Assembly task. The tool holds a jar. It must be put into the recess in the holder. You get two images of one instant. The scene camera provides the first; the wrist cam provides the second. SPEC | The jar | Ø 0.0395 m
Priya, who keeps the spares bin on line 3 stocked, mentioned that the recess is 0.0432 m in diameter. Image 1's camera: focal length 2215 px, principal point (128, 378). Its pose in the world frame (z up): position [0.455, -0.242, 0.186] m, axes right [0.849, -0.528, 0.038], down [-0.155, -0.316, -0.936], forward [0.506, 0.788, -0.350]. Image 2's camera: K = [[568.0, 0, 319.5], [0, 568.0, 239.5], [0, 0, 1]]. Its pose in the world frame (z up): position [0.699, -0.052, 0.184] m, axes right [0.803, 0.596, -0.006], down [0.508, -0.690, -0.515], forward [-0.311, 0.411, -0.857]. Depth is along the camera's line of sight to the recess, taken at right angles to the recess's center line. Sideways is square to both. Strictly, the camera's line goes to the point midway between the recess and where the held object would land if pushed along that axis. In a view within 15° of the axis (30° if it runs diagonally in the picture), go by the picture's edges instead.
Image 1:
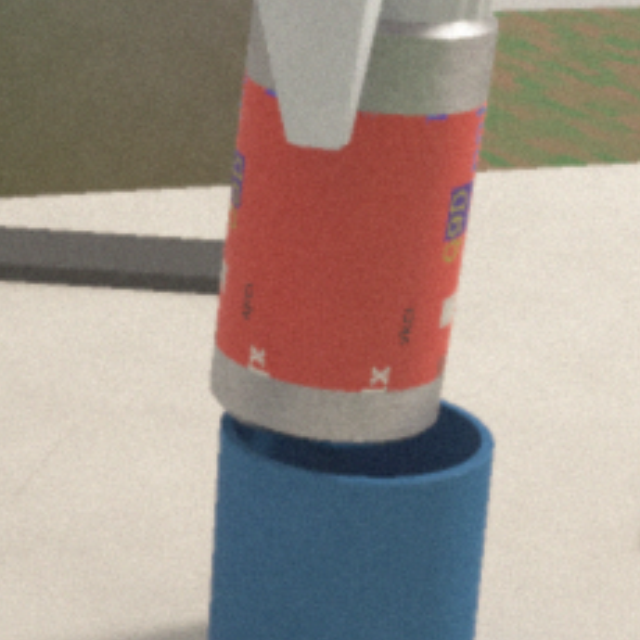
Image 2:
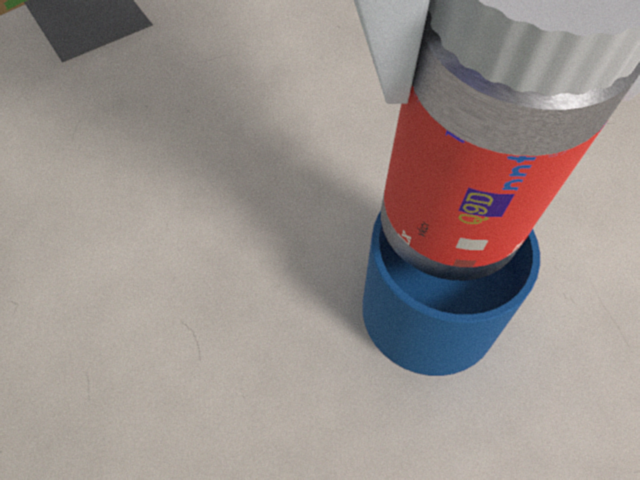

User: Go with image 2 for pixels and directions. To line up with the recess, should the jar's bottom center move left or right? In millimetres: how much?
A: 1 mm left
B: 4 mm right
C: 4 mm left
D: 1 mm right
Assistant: B

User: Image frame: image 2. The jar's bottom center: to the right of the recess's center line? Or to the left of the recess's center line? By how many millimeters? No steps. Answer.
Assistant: 4 mm left

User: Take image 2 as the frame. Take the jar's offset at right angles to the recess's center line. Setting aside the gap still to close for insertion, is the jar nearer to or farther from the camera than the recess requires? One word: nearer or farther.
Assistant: farther

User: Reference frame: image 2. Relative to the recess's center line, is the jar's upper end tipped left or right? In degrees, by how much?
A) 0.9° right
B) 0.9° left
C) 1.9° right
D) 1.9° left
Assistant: C

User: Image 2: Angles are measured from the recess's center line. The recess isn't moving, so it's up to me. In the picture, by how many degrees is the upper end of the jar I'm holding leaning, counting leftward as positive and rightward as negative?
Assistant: -1.9°

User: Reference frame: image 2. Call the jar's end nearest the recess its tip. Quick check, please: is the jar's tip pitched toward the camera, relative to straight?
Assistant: No

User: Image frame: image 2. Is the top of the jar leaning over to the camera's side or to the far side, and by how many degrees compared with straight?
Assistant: To the camera's side, 2.7 degrees.
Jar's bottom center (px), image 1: (321, 407)
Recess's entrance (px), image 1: (356, 429)
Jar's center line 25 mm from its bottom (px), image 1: (340, 269)
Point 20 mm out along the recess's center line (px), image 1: (365, 319)
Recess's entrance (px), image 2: (455, 244)
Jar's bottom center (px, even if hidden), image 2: (449, 219)
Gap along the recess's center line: 3 mm
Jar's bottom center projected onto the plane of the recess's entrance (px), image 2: (447, 226)
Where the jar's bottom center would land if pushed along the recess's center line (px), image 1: (320, 426)
